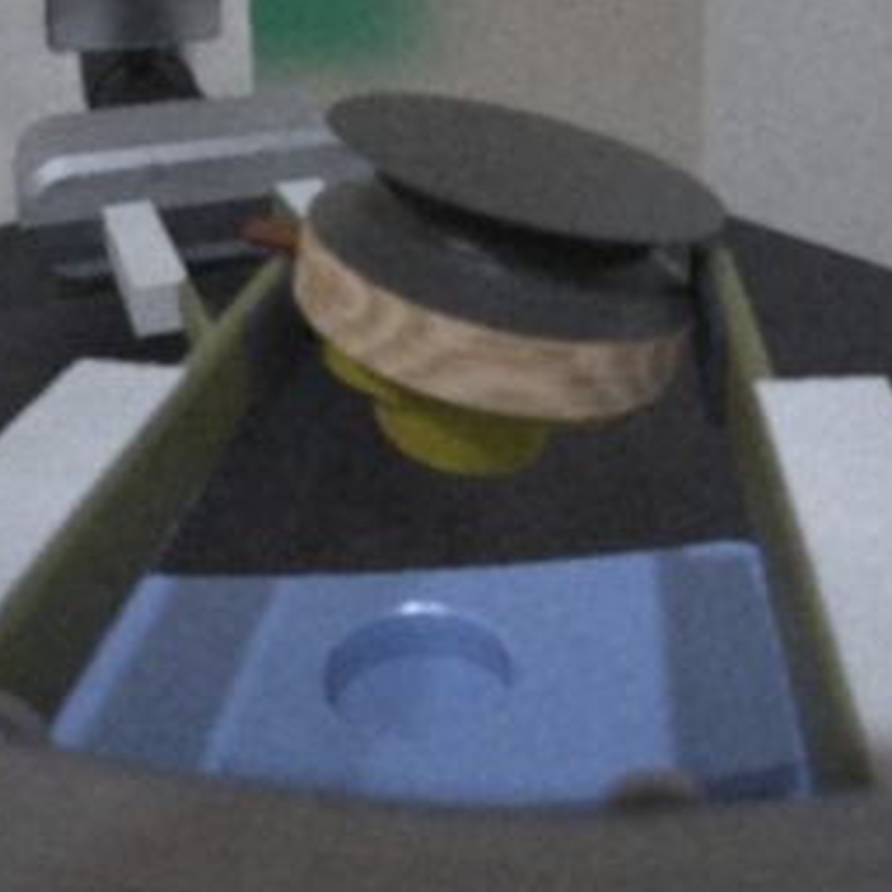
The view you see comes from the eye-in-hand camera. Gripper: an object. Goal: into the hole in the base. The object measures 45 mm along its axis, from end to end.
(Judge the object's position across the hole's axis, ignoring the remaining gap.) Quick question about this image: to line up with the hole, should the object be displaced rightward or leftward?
It should be displaced leftward.
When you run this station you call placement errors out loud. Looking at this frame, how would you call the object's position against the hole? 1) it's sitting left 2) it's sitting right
2
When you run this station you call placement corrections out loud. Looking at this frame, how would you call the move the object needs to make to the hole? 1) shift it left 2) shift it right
1
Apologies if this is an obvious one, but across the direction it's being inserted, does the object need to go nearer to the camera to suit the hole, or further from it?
nearer
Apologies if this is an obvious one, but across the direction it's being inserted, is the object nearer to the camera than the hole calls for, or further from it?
further
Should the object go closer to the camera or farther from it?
Closer
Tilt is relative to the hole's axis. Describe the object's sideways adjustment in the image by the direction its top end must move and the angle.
Left, 15°
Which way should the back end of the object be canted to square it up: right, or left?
It should be canted left.
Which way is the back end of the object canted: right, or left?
It's canted right.
